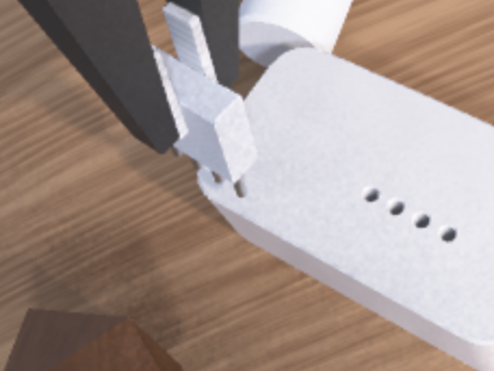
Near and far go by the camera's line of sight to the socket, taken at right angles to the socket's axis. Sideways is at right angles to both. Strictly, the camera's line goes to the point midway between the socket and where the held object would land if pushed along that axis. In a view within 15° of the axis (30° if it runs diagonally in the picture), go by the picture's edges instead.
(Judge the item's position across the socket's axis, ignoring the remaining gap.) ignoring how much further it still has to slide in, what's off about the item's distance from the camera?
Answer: it's too far
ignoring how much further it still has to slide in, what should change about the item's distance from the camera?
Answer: make it closer
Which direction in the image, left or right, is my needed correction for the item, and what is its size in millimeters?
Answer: Right, 24.2 mm
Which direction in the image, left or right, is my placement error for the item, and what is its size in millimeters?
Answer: Left, 24.2 mm
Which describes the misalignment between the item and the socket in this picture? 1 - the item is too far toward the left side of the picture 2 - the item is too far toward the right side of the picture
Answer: 1
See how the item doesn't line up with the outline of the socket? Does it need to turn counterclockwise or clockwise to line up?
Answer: counterclockwise
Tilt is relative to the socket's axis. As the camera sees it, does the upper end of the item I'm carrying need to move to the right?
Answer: No
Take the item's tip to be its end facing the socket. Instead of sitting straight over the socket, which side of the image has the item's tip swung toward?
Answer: Left
